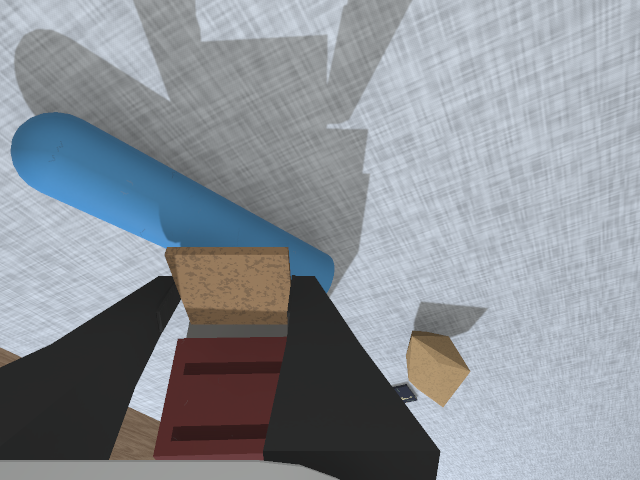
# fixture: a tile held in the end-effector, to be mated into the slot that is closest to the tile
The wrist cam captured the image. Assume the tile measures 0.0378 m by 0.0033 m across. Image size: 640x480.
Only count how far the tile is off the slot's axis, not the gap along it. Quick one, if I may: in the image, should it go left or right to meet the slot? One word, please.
left
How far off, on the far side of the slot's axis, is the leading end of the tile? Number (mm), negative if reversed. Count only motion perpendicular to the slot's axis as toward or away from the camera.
3.0
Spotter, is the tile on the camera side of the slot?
No
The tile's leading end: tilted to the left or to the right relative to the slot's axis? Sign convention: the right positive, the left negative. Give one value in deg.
2
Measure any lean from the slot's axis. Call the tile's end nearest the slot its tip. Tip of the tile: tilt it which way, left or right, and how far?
2° to the left
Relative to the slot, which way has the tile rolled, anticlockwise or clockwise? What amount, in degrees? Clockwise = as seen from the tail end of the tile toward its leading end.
2° clockwise
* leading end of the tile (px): [242, 321]
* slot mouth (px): [233, 368]
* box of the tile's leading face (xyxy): [191, 317, 293, 324]
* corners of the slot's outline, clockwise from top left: [185, 363], [282, 361], [281, 373], [183, 375]
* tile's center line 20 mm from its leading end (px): [235, 288]
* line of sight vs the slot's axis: 28°
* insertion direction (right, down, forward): [-0.03, 0.68, 0.73]
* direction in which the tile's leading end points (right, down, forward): [0.00, 0.69, 0.72]
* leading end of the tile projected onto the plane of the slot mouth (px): [249, 357]
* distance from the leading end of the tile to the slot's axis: 7.8 mm
